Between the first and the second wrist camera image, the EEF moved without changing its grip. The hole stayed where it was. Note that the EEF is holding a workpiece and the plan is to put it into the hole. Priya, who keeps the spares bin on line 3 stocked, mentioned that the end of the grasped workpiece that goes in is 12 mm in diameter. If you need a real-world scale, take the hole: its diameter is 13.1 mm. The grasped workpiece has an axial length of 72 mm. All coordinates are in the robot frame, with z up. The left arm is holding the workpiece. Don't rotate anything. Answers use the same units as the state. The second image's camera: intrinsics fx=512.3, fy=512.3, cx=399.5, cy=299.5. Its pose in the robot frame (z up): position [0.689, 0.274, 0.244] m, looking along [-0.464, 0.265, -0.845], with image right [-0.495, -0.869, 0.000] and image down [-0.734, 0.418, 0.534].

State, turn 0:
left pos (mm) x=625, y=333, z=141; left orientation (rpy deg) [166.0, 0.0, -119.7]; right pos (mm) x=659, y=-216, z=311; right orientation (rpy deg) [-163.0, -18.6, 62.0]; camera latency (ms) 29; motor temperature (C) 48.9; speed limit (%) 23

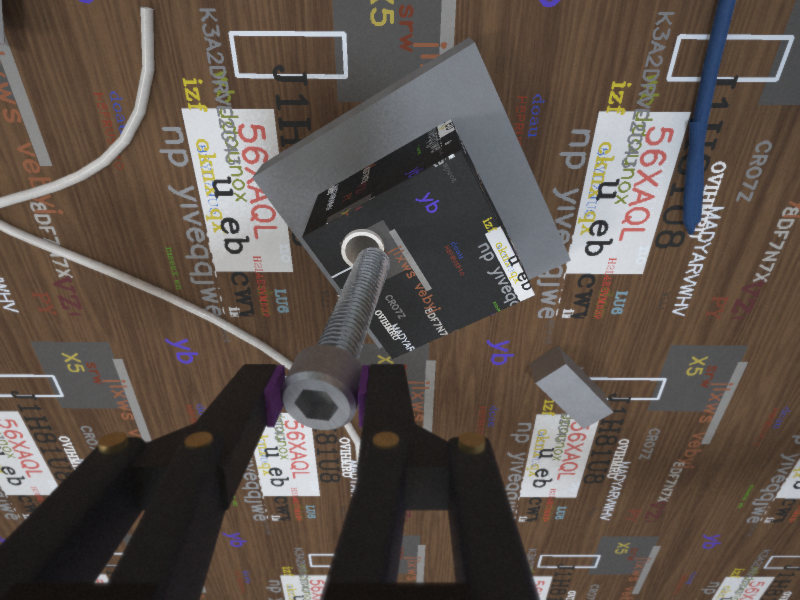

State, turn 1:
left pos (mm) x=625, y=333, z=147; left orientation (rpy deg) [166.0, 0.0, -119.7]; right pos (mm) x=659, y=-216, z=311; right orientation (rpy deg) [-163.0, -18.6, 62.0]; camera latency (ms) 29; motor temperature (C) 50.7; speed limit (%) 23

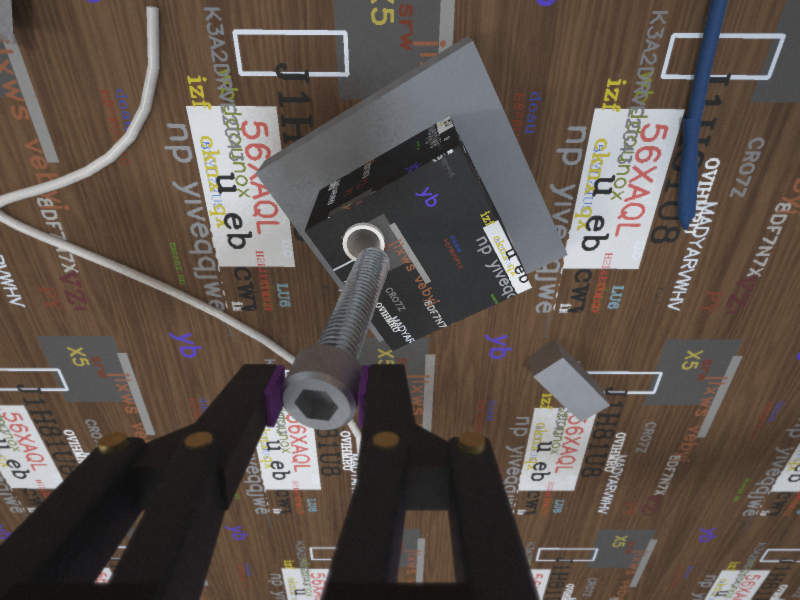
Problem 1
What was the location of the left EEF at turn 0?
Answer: x=625, y=333, z=141
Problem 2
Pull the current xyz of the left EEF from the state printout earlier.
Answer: x=625, y=333, z=147
